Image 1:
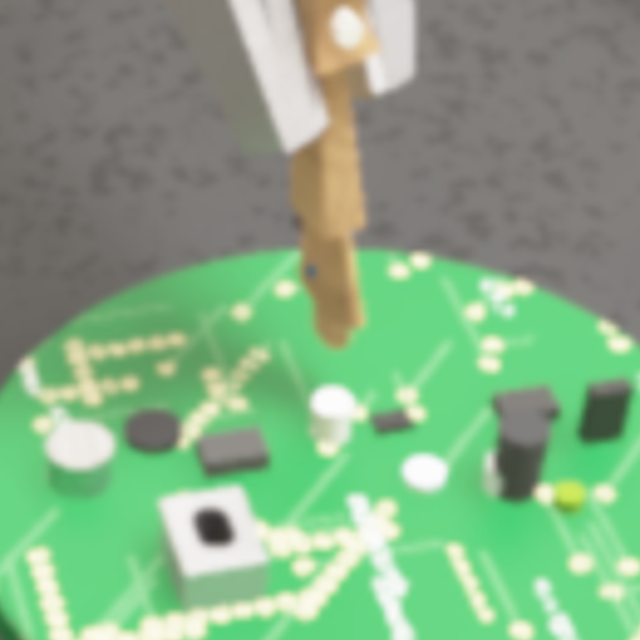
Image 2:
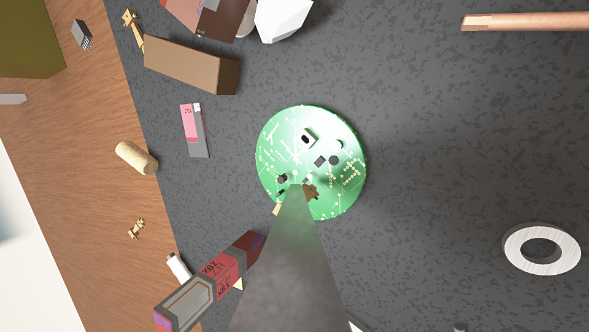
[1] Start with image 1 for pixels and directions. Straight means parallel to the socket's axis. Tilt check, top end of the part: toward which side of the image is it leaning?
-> Left
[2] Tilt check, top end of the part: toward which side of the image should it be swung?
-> Right
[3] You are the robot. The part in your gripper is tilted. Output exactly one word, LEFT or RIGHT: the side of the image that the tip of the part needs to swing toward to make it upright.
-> LEFT
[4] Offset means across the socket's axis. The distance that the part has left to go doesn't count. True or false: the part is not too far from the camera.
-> False
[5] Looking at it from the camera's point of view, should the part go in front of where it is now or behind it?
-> front
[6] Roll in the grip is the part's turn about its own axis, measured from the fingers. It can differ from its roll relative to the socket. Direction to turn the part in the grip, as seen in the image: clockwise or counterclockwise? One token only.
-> counterclockwise
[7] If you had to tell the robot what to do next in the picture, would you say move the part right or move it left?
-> I'd say move it left.
